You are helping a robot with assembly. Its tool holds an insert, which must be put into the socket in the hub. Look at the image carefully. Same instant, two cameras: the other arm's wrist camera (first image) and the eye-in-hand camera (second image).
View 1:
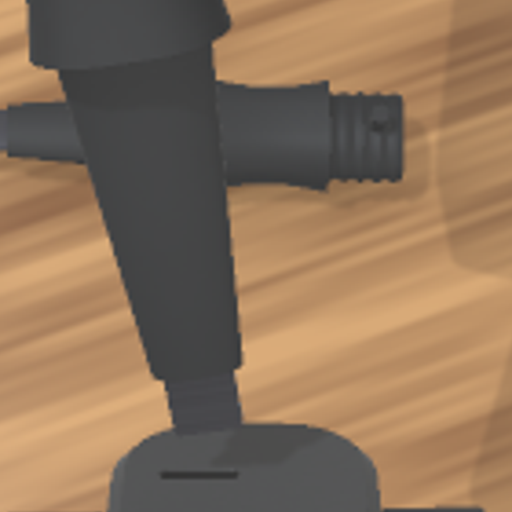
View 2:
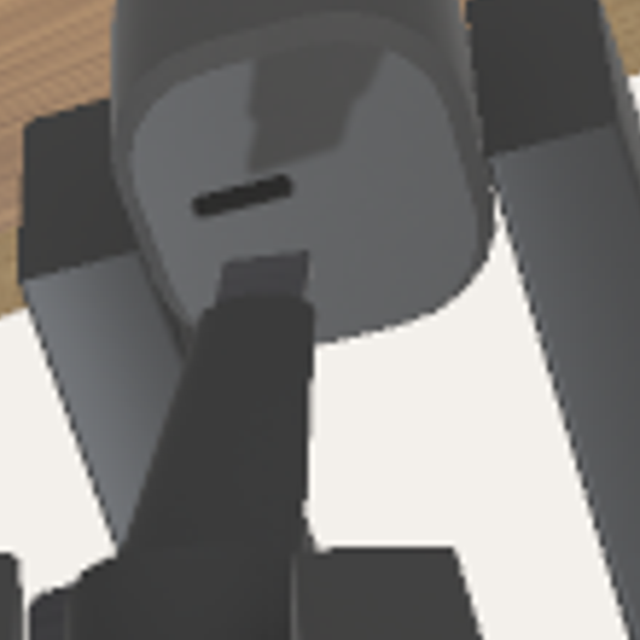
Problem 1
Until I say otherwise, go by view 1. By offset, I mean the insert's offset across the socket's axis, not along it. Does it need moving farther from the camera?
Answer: Yes.
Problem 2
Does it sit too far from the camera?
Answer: No.
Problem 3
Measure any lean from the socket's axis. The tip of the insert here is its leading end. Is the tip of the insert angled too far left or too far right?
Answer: Too far right
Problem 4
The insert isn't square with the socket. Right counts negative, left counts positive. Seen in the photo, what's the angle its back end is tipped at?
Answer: 9°
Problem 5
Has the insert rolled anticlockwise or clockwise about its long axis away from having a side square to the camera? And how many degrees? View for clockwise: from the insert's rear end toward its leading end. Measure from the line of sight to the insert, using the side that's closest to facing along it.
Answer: clockwise, 8°
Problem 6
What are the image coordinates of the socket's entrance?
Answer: [199, 474]
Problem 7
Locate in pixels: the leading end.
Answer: [209, 430]
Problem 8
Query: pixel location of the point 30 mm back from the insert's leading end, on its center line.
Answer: [135, 63]
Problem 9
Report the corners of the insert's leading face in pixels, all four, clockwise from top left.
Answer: [175, 432], [244, 423], [244, 428], [174, 437]
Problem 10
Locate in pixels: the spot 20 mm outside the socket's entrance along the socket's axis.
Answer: [191, 245]
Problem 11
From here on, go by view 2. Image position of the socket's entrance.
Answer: [242, 196]
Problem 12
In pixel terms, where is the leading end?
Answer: [267, 261]
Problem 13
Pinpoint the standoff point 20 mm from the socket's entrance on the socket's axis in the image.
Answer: [249, 397]
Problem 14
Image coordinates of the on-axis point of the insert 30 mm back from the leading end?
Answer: [201, 600]
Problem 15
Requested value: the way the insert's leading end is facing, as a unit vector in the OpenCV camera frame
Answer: [0.13, -0.74, 0.66]
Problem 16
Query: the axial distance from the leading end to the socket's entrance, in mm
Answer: 5.0 mm
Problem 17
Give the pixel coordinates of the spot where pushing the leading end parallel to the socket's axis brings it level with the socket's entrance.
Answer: [265, 214]
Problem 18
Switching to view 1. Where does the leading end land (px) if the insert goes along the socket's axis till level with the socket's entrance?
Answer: [211, 484]
